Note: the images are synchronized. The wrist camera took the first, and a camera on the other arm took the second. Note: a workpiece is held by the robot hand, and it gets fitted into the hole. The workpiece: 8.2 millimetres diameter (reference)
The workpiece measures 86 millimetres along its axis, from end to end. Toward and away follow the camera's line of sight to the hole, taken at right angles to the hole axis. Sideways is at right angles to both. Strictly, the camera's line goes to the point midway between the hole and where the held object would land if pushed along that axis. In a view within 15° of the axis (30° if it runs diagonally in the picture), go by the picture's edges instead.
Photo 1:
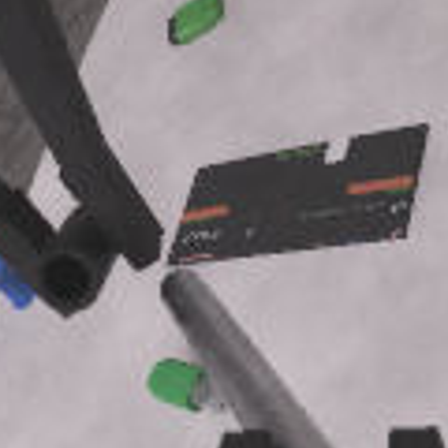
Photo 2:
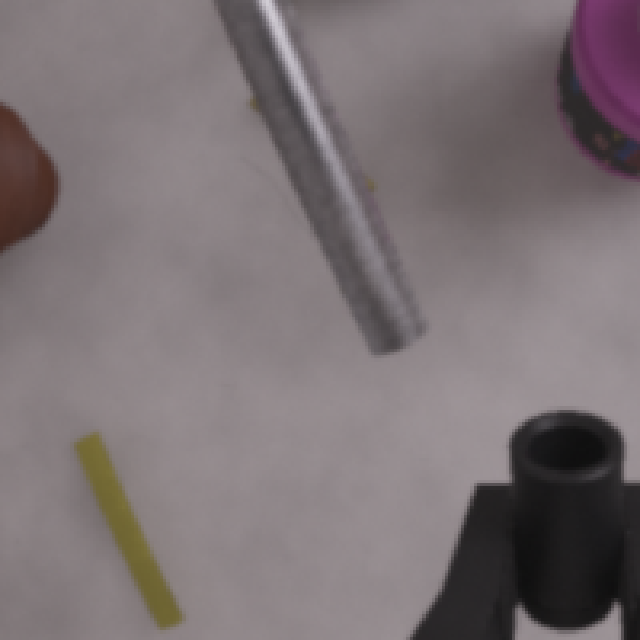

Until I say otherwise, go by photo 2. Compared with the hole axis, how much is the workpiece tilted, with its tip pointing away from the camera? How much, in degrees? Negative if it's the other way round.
-10

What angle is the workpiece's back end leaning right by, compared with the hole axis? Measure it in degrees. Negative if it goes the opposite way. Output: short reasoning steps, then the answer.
Tip at (399, 339)
30 mm back along its center line: (300, 117)
If it were straight, that would be at (373, 103)
The difference has a component of 81.1 px left
At about 8.73 px/mm, that's 81.1 / 8.73 = 9.3 mm
Its back end leans asin(9.3 / 30) = 18° that way, so its tip points right
=> -18

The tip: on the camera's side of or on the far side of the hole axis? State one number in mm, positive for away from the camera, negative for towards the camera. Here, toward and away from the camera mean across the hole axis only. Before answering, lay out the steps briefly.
Photo 2: tip at (399, 339), hole at (566, 441)
Photo 1: tip at (182, 289), hole at (65, 281)
Let g be the gap along the axis, d the offset away from photo 2's camera, and s the offset to the right in photo 2
s ≈ -19.1 mm
In photo 2 it looks 12.8 mm out along the axis: 0.79 g + 0.6 d + 0.08 s = 12.8
In photo 1 it looks 18.7 mm across the axis (right is positive): 0.96 d - 0.28 s = 18.7
Solving: g = 7.6 mm, d = 13.9 mm
=> +13.9
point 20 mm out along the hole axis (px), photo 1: (38, 327)
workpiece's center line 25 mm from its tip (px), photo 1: (217, 340)
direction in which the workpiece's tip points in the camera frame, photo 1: [-0.36, -0.39, 0.84]
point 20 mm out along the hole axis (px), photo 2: (565, 288)
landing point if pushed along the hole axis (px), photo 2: (406, 389)
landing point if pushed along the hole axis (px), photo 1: (187, 273)

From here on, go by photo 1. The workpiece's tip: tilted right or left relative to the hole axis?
left

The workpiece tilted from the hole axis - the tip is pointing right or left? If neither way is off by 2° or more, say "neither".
left
